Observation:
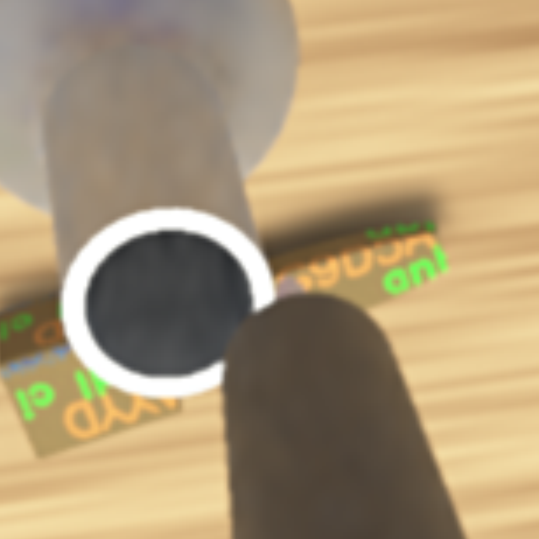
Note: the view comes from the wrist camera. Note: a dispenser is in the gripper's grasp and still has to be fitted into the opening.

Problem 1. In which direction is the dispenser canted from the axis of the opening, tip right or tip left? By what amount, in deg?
1° right
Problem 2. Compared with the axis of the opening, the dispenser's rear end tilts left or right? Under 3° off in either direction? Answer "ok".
ok
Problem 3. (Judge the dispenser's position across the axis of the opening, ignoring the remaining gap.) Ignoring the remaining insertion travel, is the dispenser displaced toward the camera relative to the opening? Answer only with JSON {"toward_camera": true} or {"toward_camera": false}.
{"toward_camera": true}
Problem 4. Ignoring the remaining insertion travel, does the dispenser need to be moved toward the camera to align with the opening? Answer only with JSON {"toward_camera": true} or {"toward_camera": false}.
{"toward_camera": false}
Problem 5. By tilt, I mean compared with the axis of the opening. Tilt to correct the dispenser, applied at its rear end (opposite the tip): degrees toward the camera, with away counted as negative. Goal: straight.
-18°
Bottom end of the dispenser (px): (288, 285)
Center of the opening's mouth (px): (169, 305)
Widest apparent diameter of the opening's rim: 173 px
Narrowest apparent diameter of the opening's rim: 152 px
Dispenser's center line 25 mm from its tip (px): (301, 343)
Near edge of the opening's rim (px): (149, 229)
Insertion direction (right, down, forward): [-0.22, -0.53, 0.82]
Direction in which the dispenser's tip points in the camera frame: [-0.14, -0.26, 0.95]
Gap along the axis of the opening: 8.8 mm
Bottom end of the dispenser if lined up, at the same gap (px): (178, 352)
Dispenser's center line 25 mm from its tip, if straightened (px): (330, 432)
